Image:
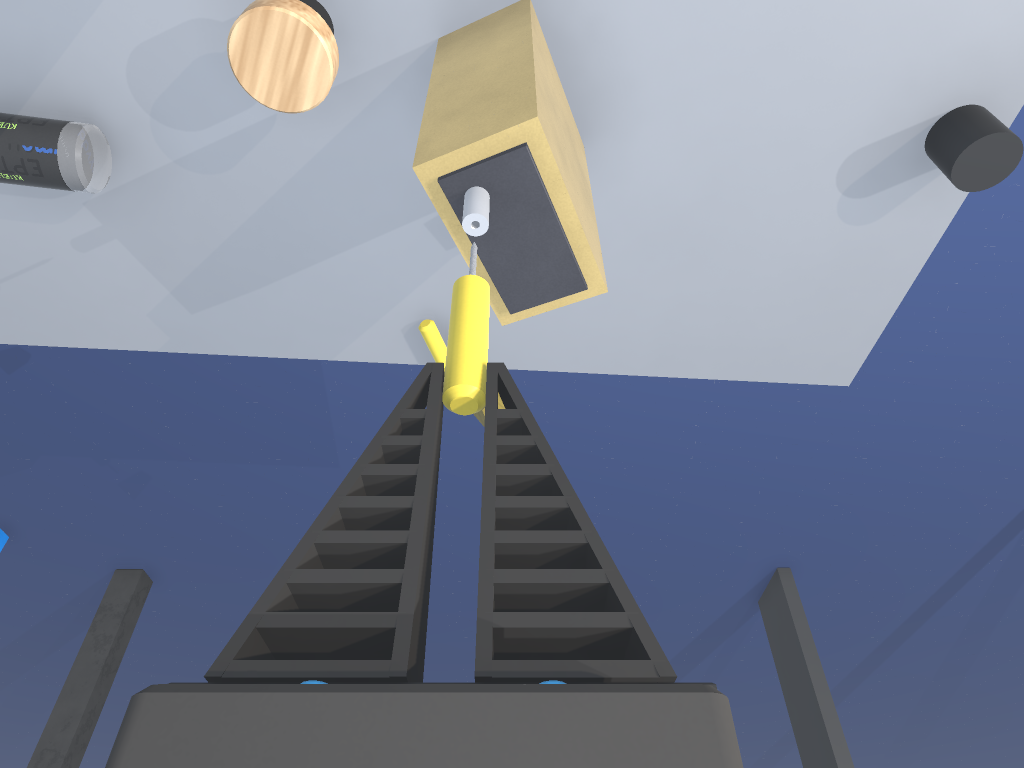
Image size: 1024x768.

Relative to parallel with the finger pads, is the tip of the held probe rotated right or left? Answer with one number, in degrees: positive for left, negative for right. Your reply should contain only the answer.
0
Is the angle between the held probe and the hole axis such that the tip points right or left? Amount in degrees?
0°
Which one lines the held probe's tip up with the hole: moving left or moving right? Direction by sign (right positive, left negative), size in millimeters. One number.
0.0
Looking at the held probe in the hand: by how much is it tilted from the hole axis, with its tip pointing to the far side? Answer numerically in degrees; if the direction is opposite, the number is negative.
0
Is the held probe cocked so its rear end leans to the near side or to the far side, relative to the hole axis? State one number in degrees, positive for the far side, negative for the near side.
0
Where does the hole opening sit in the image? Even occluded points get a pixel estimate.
[475, 225]
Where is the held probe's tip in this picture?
[474, 242]
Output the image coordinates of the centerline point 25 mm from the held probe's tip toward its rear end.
[471, 291]
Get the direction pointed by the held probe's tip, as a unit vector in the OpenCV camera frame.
[0.00, -0.71, 0.70]
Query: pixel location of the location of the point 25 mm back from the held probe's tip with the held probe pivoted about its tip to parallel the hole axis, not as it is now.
[471, 291]
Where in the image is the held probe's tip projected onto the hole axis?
[474, 242]
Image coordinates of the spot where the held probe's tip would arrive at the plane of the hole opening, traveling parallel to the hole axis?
[475, 225]
